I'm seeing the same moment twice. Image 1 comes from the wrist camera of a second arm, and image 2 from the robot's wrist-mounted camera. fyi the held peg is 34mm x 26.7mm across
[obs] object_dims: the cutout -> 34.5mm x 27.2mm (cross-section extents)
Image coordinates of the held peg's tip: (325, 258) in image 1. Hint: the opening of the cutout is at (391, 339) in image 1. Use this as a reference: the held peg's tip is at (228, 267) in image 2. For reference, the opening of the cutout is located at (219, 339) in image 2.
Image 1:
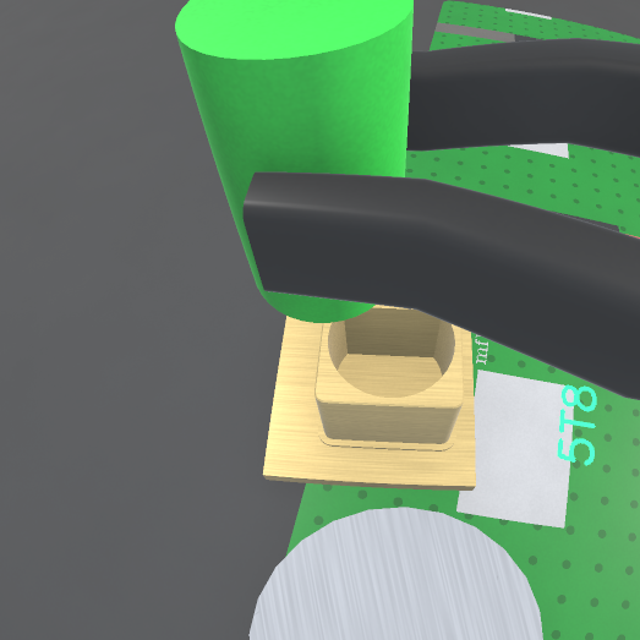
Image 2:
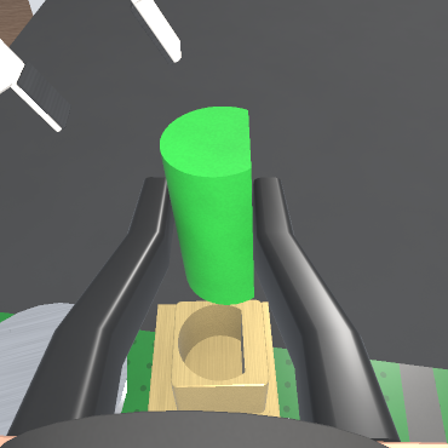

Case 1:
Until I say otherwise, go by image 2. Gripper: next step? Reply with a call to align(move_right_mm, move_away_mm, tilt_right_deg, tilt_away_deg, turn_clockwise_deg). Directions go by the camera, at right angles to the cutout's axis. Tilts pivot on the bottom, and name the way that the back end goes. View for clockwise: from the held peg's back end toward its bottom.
align(-4.4, -16.0, 3, 0, -2)
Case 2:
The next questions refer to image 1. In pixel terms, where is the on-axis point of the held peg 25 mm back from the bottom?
(315, 182)
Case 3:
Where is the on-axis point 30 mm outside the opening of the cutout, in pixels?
(394, 271)
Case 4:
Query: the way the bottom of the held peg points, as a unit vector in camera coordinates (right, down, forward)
[0.03, 0.47, 0.88]
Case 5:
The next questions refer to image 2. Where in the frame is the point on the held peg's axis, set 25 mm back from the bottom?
(224, 225)
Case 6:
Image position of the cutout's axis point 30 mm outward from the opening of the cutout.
(217, 299)
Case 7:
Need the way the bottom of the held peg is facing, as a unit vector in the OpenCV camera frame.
[0.07, 0.70, 0.71]
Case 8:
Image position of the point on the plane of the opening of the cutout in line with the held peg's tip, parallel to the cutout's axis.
(228, 306)
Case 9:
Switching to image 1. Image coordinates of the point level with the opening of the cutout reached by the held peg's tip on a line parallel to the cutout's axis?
(334, 323)
